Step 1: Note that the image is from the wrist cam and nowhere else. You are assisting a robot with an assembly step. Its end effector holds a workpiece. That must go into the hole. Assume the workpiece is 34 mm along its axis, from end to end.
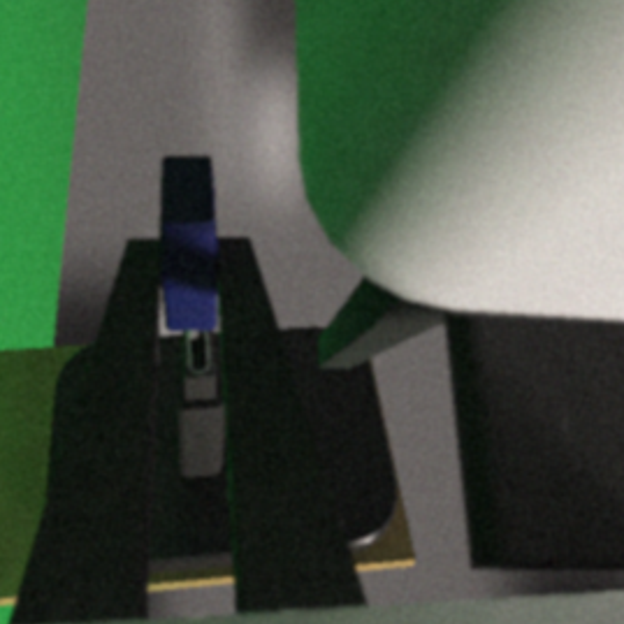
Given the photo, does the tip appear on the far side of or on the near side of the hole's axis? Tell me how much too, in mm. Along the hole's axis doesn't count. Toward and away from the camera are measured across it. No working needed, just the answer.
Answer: Near side, 0.6 mm

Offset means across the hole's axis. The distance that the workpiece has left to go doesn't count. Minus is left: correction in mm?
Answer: 1.2 mm

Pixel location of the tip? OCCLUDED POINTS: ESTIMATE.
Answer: (191,317)

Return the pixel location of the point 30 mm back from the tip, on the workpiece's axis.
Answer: (187,204)

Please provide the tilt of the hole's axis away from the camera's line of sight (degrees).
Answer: 30°

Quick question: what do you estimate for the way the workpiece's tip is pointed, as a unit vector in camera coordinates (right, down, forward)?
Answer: [-0.05, 0.68, 0.73]

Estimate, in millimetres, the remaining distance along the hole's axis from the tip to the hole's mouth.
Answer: 11.7 mm

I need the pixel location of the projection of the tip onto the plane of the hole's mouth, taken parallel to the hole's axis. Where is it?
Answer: (191,352)

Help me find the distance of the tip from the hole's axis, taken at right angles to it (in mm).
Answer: 1.3 mm
